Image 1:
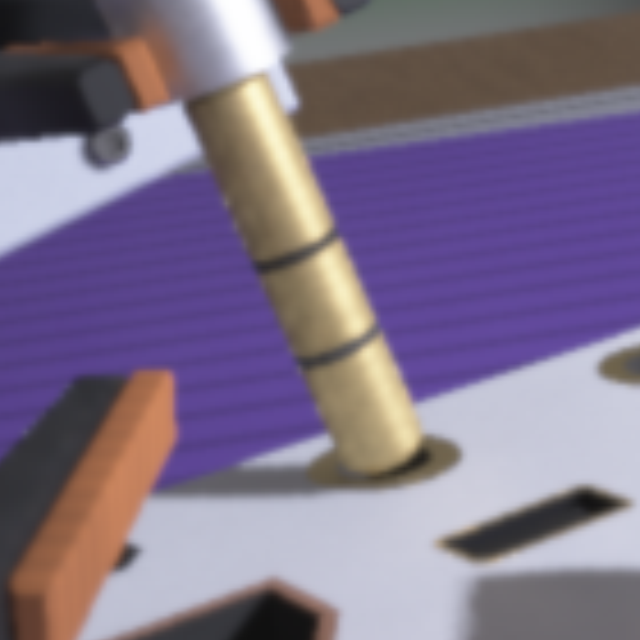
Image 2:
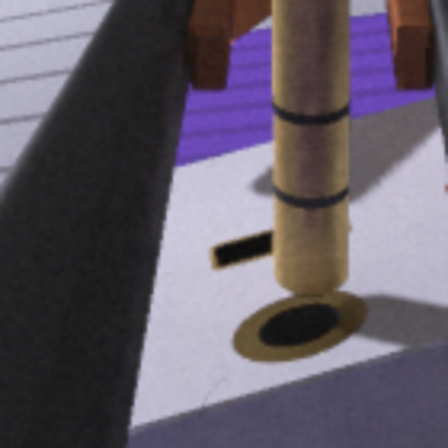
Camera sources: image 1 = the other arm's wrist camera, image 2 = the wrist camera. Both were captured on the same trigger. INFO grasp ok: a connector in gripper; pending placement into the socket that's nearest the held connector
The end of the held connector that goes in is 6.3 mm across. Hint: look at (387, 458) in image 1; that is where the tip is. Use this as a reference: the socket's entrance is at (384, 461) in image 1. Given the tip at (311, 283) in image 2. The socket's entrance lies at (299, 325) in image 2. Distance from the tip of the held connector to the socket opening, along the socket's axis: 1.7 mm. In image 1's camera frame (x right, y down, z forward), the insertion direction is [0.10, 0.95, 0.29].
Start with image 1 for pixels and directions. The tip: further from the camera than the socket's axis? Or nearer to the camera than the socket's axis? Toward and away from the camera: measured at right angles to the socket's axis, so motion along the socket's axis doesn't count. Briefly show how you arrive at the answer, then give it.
Image 1: tip at (387, 458), socket at (384, 461)
Image 2: tip at (311, 283), socket at (299, 325)
Let g be the gap along the axis, d the offset away from image 1's camera, and s the offset to the right in image 1
s ≈ 0.2 mm
In image 1 it looks 0.2 mm out along the axis: 0.94 g + 0.35 d = 0.2
In image 2 it looks 3.0 mm out along the axis: 0.9 g - 0.37 d + 0.23 s = 3.0
Solving: g = 1.7 mm, d = -3.9 mm
So: Nearer
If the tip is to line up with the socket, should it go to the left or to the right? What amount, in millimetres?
0.2 mm left
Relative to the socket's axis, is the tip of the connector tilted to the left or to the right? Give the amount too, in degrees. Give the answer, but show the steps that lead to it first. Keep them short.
Tip at (387, 458)
30 mm back along its center line: (218, 76)
If it were straight, that would be at (335, 46)
The difference has a component of 119.7 px to the left
At about 14.76 px/mm, that's 119.7 / 14.76 = 8.1 mm
Its rear end leans asin(8.1 / 30) = 16° that way, so its tip points to the right
So: 16° right
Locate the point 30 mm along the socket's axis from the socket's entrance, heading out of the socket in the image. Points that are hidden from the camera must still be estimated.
(333, 61)
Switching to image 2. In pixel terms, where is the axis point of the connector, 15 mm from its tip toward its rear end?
(311, 124)
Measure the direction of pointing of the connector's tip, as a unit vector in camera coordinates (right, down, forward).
[0.00, 0.96, 0.28]
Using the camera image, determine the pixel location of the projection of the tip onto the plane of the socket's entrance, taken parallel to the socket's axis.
(316, 301)
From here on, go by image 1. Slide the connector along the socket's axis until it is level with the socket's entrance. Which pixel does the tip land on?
(390, 480)
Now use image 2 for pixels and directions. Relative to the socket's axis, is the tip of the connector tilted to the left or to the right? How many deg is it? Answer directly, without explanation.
13° left
